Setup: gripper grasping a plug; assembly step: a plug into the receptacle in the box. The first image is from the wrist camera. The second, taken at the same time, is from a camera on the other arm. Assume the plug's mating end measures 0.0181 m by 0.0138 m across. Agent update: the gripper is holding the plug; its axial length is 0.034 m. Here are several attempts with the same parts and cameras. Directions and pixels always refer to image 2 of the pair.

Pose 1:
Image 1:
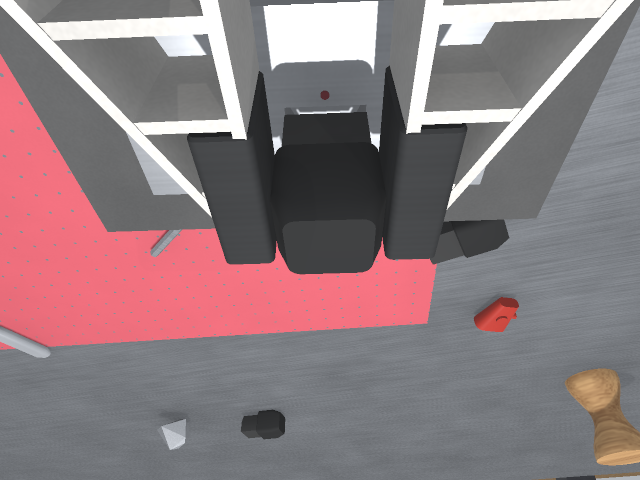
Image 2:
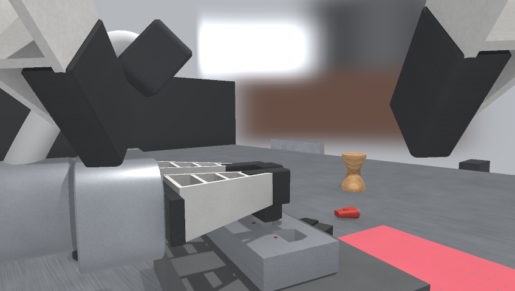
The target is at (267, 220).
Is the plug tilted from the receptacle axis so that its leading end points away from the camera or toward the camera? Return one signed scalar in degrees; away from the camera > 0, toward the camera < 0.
0.0
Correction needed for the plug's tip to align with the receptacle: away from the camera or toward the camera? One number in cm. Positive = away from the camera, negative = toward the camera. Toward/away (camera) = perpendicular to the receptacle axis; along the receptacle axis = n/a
0.00
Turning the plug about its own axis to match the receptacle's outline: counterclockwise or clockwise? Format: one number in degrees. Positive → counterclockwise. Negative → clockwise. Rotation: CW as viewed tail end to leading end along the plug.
0.0

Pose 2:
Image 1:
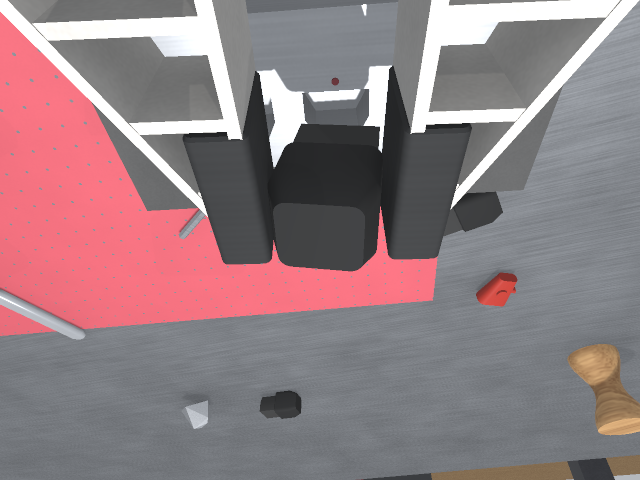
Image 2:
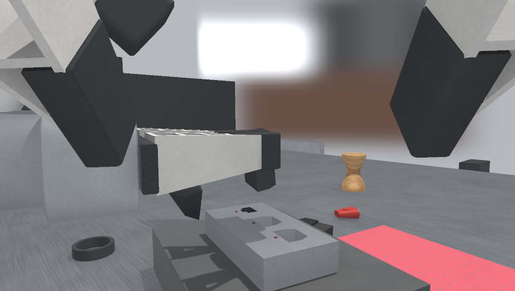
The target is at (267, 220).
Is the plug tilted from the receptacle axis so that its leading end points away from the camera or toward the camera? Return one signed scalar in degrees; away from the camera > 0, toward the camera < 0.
+11.9
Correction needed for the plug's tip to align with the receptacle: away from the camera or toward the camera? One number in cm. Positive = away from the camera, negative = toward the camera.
+0.19
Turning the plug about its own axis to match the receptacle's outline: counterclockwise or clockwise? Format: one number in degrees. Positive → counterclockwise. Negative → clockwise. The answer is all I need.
+1.8

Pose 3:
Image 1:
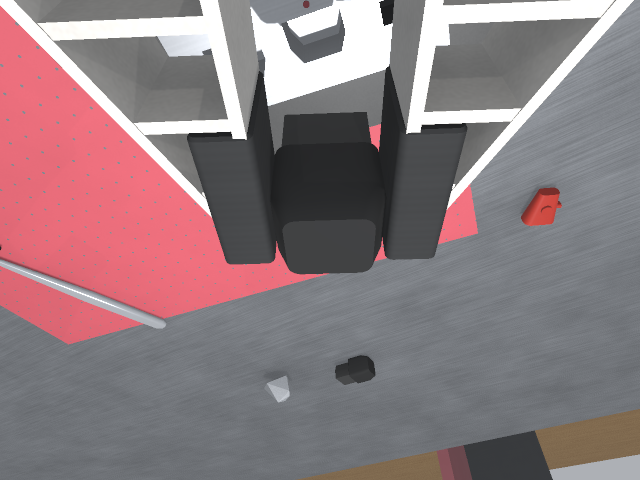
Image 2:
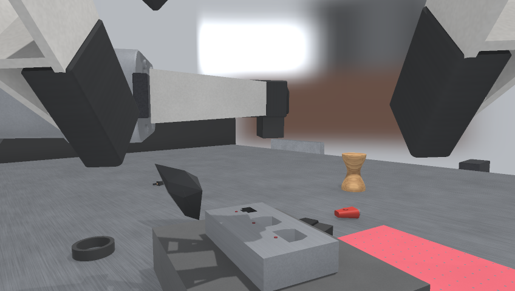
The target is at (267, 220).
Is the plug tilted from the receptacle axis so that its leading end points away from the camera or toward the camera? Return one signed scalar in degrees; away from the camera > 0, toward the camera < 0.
+1.7
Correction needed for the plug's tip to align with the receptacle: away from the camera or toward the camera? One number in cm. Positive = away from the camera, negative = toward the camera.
-0.09
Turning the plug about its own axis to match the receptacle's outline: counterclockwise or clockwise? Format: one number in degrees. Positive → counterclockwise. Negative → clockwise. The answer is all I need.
+15.2

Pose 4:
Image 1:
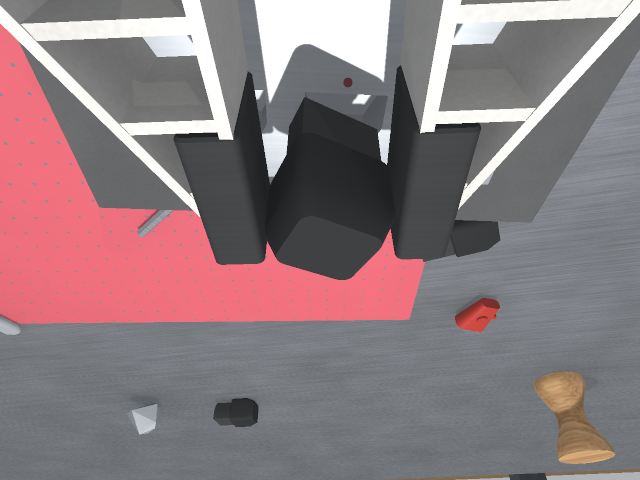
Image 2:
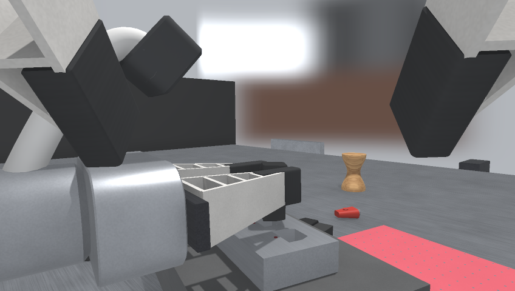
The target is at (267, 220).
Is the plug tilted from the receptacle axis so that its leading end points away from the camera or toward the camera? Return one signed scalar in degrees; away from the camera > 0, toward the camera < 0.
-0.2
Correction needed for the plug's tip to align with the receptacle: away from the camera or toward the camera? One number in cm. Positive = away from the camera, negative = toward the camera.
+0.23
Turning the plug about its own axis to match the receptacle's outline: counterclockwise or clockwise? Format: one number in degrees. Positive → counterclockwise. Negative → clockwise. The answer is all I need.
+23.5

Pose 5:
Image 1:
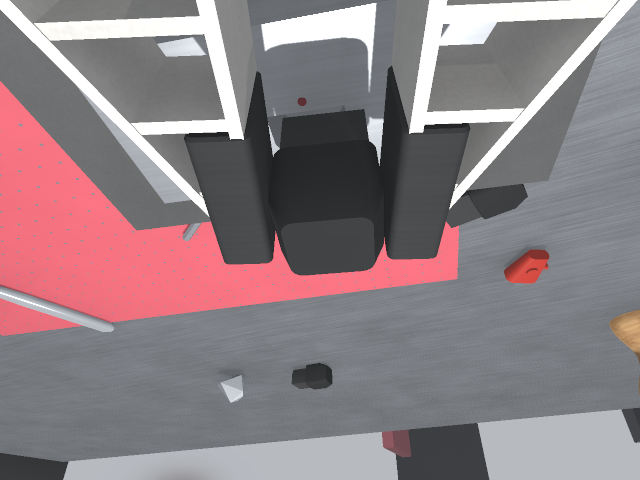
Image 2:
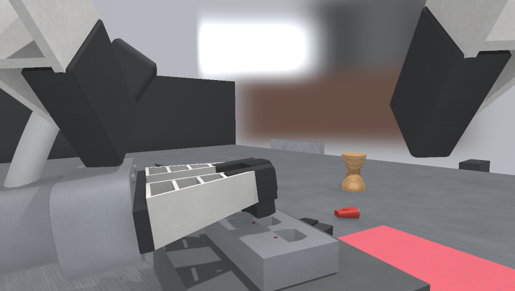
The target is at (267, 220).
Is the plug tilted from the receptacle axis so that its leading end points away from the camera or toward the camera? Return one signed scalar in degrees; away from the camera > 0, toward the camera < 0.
+2.3
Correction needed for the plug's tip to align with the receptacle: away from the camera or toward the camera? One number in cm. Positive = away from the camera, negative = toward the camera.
-0.28
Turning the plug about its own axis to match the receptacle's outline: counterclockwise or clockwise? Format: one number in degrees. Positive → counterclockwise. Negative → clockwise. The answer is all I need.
+3.6

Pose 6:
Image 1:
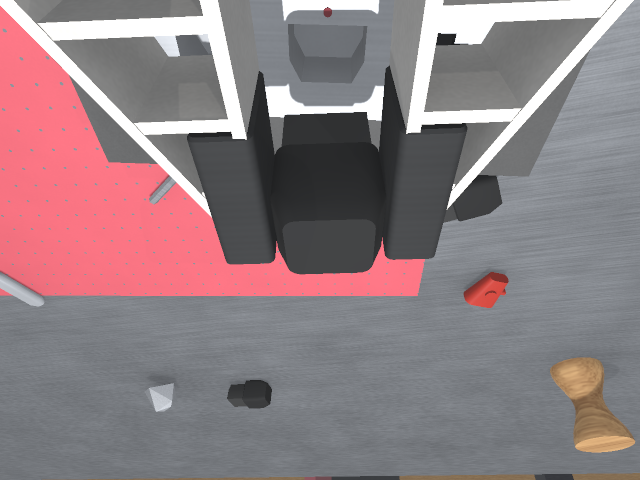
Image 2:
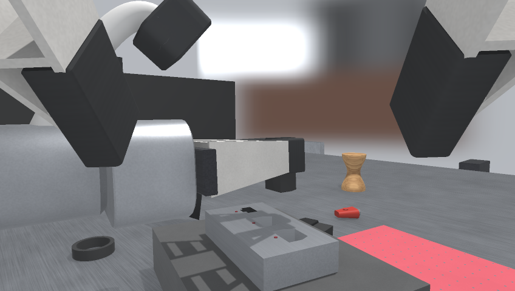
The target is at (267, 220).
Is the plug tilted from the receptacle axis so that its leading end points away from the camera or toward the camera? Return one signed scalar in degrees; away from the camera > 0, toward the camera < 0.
-2.3
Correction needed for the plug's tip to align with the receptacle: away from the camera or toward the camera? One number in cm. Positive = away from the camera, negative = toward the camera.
-0.61
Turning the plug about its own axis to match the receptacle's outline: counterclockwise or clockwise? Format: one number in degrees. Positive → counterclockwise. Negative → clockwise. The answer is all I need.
-2.6
